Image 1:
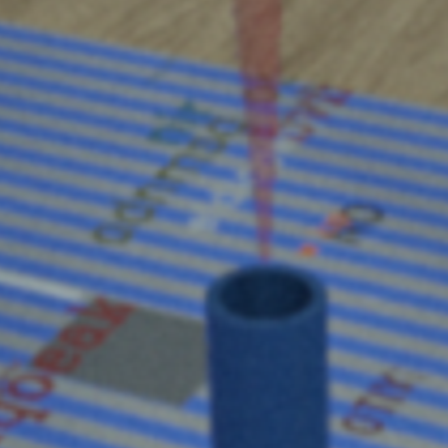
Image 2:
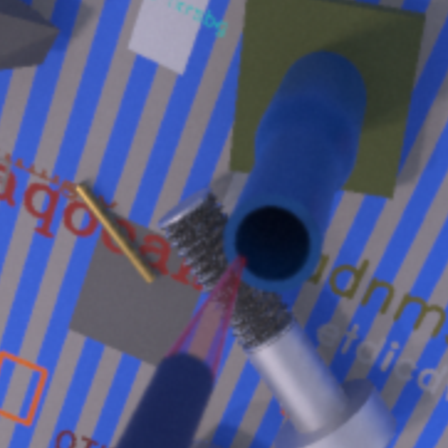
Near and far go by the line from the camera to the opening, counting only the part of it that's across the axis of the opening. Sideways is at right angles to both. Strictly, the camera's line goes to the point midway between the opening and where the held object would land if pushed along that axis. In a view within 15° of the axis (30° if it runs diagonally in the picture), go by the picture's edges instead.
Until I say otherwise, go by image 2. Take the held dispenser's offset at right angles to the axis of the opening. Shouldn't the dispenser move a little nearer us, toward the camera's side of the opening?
Yes
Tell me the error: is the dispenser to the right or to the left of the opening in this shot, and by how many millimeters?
To the left, 4.4 millimeters
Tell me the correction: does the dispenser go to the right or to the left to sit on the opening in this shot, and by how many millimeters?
To the right, 4.4 millimeters
